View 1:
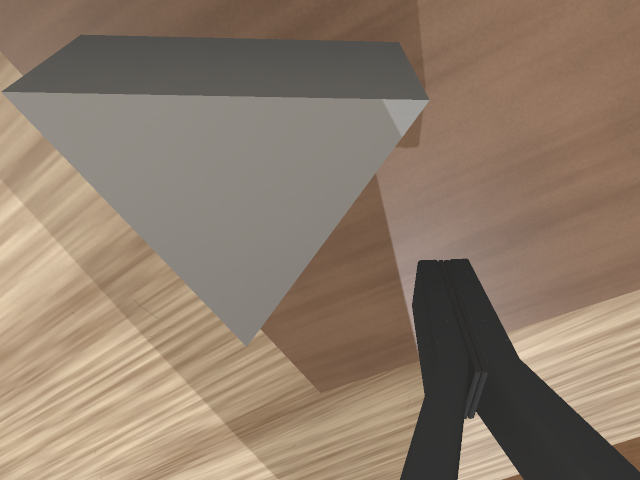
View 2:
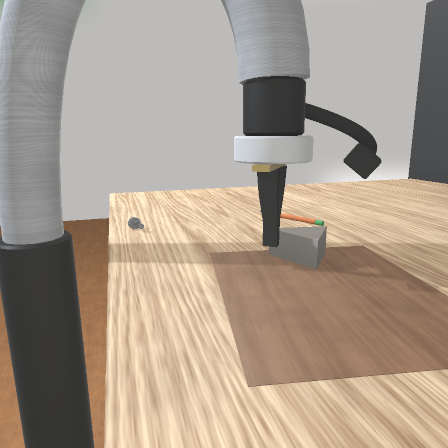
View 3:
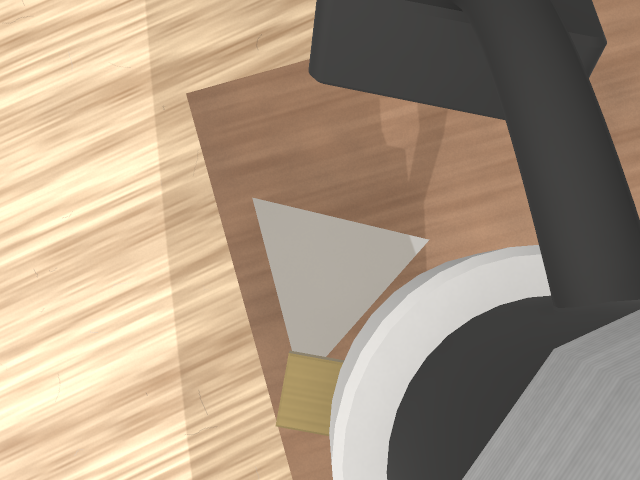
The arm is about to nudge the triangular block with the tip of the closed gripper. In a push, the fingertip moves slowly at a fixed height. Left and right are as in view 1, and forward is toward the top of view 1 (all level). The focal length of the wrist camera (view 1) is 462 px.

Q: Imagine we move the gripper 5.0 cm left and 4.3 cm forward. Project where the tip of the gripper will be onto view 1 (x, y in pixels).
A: (206, 118)

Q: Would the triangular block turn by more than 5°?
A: Yes.
